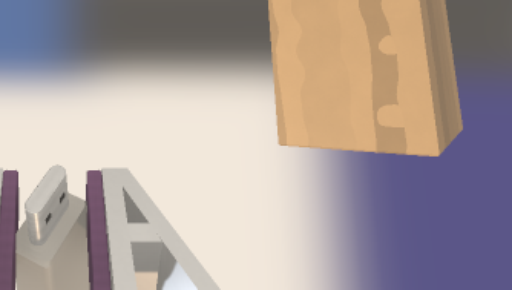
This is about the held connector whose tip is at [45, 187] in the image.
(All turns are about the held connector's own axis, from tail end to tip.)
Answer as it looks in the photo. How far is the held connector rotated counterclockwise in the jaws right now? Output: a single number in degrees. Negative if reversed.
-31
